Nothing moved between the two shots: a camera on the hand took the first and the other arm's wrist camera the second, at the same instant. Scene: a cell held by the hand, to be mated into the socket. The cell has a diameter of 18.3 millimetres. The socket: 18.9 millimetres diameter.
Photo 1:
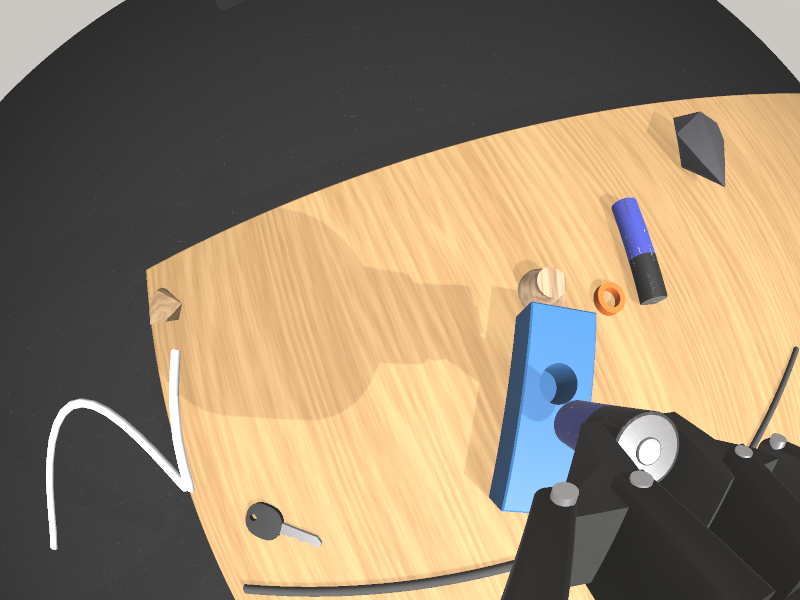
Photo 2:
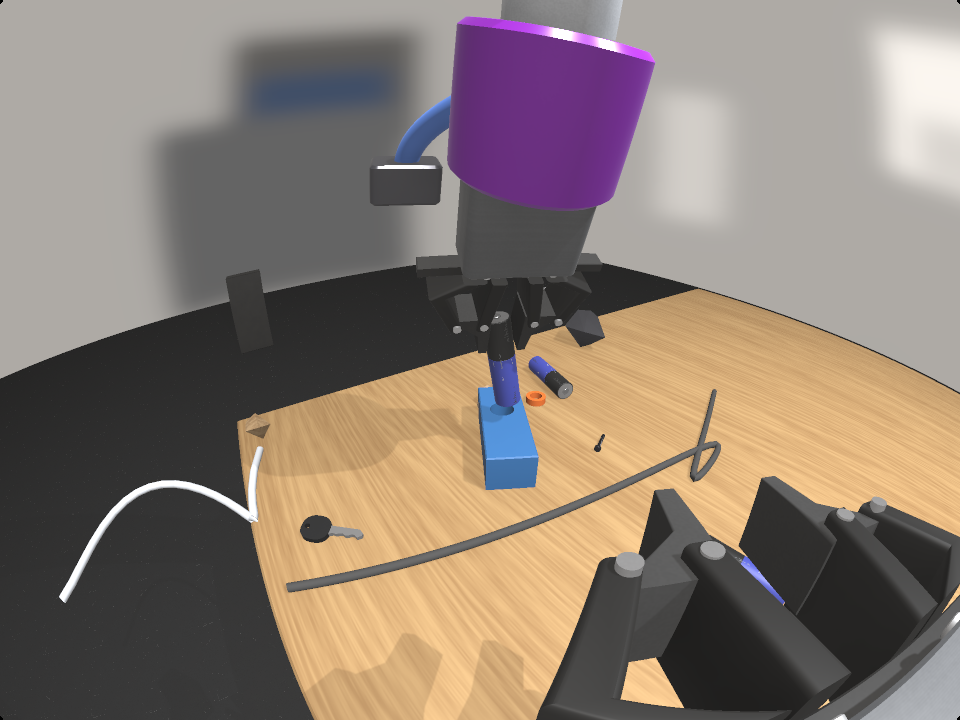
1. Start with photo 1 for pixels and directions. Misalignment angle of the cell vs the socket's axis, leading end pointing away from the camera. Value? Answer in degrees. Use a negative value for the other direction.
9.8

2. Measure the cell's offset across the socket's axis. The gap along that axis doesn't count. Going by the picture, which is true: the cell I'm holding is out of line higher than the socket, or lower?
lower

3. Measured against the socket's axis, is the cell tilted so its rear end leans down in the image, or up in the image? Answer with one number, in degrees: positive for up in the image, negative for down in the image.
-4.1

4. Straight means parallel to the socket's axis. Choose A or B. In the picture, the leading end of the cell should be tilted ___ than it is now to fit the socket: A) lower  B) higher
A

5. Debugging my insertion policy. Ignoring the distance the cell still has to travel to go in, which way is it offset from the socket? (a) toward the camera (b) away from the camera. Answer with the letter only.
a

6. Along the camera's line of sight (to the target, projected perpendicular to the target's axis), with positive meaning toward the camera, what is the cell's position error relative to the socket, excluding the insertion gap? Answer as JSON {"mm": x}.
{"mm": 1}
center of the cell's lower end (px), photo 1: [575, 423]
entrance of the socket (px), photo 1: [559, 383]
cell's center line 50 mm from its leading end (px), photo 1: [623, 441]
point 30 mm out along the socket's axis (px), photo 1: [588, 376]
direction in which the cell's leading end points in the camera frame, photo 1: [0.22, 0.23, 0.95]
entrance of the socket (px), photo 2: [502, 409]
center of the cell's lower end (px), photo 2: [507, 399]
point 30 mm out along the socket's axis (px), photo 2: [503, 374]
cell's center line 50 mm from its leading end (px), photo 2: [498, 338]
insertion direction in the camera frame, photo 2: [0.00, 0.91, 0.42]
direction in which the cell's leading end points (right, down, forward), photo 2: [0.15, 0.84, 0.52]
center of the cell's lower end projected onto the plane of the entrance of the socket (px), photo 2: [506, 421]
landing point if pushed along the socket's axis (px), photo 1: [557, 422]

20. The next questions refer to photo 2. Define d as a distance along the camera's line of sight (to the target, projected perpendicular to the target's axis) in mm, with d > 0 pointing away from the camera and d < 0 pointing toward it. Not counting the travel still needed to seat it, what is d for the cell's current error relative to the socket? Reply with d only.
-17

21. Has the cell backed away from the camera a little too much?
No
